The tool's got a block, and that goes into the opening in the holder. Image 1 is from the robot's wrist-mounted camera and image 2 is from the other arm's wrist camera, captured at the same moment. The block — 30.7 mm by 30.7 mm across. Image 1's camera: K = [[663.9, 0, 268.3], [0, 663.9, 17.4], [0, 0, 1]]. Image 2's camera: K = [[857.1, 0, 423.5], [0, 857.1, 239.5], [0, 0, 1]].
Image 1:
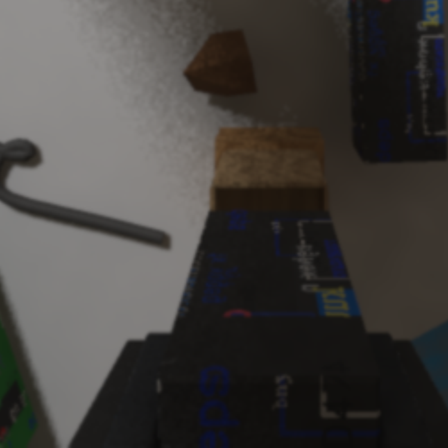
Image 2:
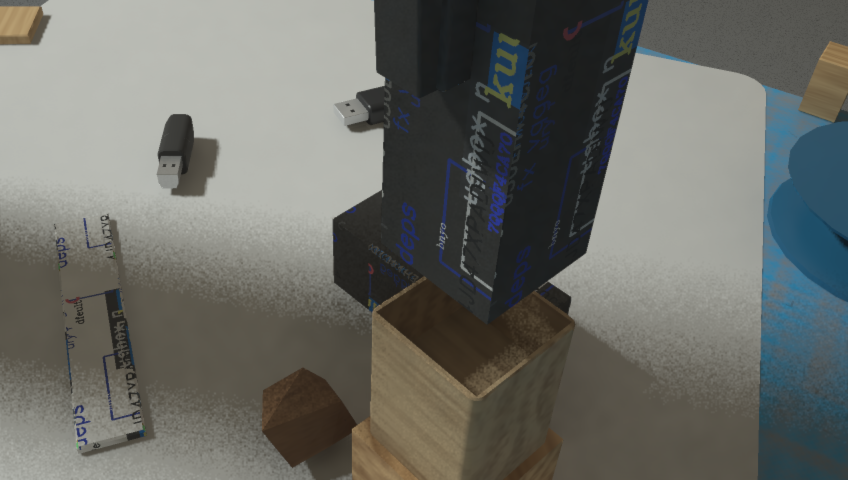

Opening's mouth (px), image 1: x=268, y=241
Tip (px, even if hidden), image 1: x=268, y=269
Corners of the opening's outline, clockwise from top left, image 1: x=213, y=186, x=324, y=186, x=324, y=296, x=213, y=296
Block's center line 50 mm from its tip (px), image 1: x=268, y=374
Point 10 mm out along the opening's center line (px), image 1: x=268, y=254
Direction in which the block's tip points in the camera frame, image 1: [0.00, 0.00, 1.00]
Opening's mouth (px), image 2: x=474, y=316
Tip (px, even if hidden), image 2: x=483, y=250
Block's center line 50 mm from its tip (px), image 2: x=512, y=38
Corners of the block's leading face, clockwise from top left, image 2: x=385, y=245, x=480, y=188, x=581, y=255, x=486, y=323
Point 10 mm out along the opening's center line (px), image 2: x=478, y=286
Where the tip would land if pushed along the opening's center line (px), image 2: x=474, y=316
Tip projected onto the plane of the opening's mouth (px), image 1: x=268, y=241
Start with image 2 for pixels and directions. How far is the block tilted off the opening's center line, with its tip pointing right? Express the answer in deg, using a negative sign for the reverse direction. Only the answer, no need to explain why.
0
